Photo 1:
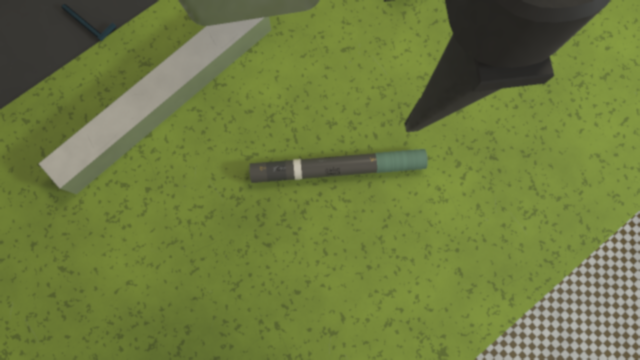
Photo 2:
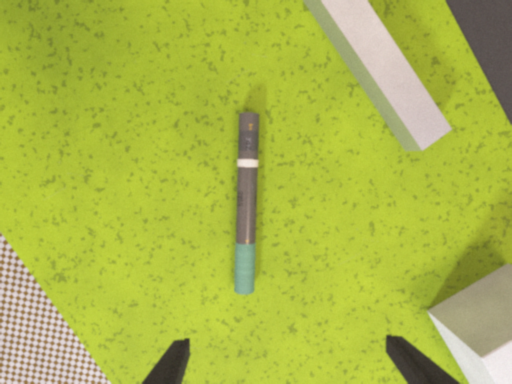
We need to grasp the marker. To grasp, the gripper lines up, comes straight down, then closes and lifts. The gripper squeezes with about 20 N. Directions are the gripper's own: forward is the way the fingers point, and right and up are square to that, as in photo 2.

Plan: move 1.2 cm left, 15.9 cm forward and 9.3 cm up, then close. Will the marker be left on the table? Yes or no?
No

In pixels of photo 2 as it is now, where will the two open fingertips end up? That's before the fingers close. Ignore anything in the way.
(207, 116) and (290, 115)

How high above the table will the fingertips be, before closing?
0.6 cm
